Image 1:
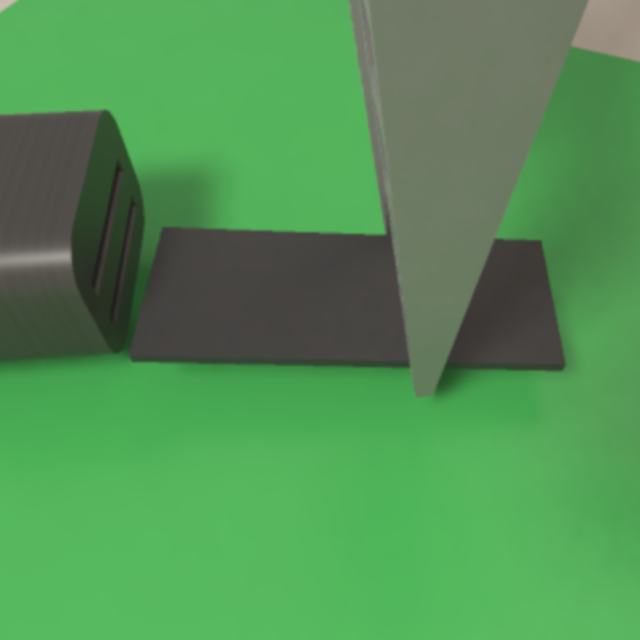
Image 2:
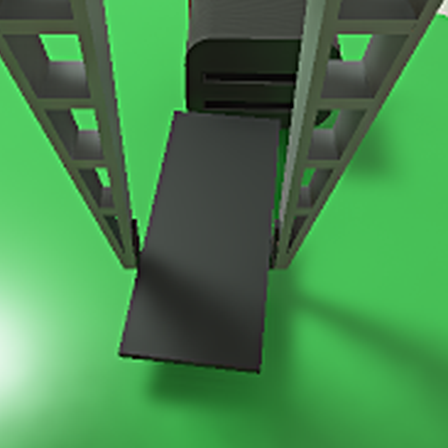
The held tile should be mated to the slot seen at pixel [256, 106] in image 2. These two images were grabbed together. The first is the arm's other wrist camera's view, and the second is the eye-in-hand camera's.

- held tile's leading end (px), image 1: [147, 290]
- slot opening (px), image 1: [124, 257]
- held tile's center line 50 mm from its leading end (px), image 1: [355, 296]
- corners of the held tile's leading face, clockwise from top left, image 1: [161, 226], [164, 234], [131, 362], [127, 355]
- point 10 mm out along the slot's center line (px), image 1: [165, 255]
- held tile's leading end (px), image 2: [227, 117]
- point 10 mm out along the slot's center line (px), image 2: [256, 124]
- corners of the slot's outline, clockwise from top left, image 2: [203, 101], [309, 104], [308, 111], [203, 108]
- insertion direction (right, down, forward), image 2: [0.04, -0.81, 0.59]
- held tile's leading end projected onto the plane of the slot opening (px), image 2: [227, 106]
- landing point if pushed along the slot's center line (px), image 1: [117, 292]
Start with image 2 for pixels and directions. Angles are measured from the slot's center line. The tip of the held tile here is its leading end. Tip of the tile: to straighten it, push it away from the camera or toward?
Away
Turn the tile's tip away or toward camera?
away
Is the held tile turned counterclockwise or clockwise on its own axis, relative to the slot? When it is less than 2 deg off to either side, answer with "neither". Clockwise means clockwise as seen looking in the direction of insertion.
neither
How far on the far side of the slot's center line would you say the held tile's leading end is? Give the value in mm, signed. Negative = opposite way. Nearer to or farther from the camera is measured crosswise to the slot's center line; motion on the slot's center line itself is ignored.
-0.6
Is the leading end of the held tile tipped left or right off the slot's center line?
right
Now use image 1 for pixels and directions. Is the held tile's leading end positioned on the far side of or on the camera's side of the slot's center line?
camera's side
